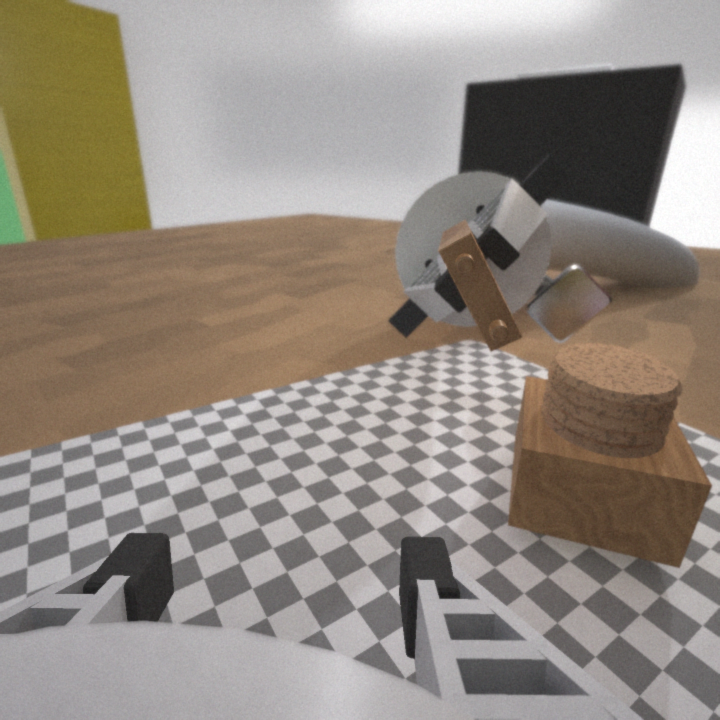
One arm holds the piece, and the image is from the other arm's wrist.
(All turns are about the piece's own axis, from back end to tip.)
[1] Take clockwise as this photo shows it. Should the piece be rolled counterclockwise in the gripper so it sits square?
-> yes
